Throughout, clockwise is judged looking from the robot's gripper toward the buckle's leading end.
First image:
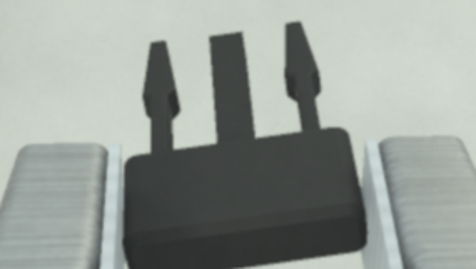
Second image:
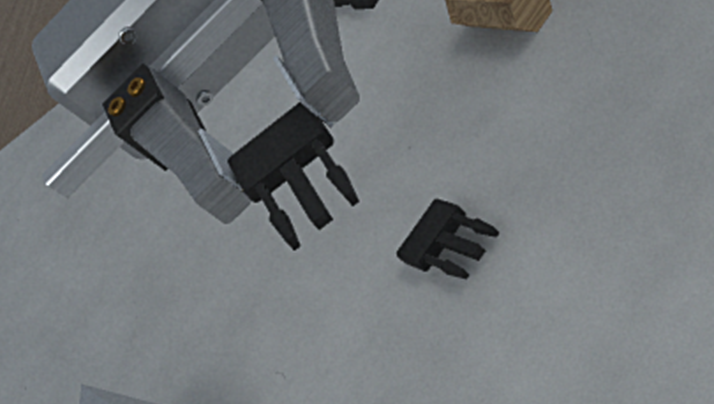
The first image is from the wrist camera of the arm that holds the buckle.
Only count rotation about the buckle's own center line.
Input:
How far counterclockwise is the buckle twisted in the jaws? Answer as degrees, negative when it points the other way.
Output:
+8
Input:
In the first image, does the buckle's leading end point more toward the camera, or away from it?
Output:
Away
